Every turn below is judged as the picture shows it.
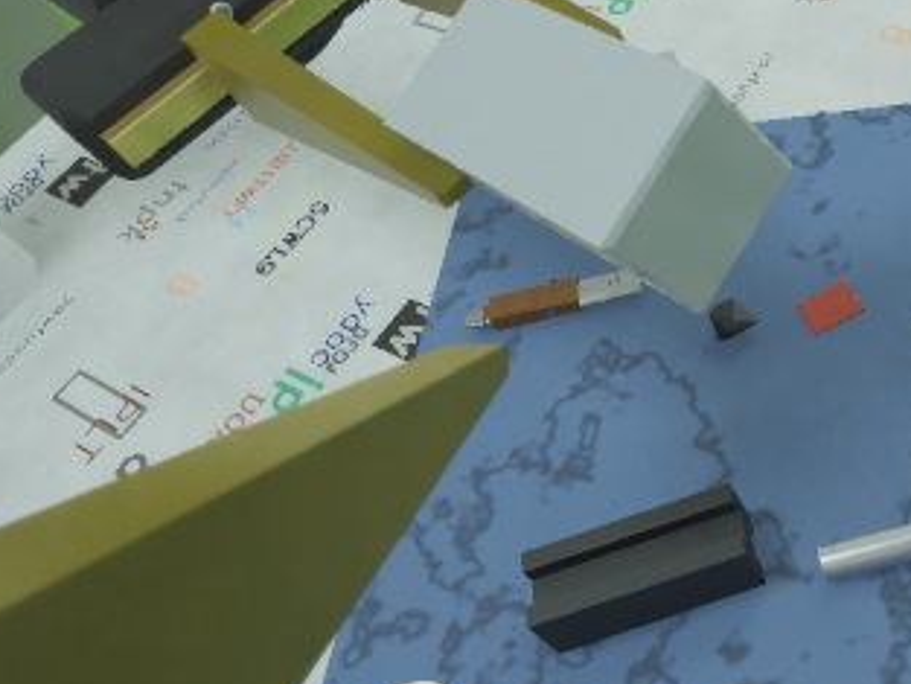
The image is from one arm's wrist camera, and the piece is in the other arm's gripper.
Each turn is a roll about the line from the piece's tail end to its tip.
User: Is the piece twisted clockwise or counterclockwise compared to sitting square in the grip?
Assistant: Counterclockwise

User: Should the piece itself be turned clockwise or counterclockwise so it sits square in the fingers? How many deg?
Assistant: 17 degrees clockwise
